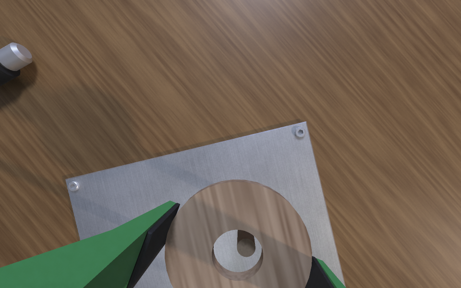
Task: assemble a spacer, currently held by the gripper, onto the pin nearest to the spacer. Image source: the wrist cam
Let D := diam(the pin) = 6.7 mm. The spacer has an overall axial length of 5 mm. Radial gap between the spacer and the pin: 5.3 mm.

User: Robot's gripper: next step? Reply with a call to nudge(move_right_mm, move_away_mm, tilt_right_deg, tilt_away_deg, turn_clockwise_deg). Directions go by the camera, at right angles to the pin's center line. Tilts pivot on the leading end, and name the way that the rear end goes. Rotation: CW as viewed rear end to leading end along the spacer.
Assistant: nudge(3.1, 0.0, 0, 0, 0)
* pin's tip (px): (246, 247)
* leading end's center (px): (237, 248)
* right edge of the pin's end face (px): (255, 247)
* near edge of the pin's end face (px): (246, 238)
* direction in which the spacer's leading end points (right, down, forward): [0.04, -0.01, 1.00]
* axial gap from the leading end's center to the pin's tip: 0.3 mm
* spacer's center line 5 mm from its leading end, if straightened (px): (237, 254)
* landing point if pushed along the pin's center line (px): (237, 247)
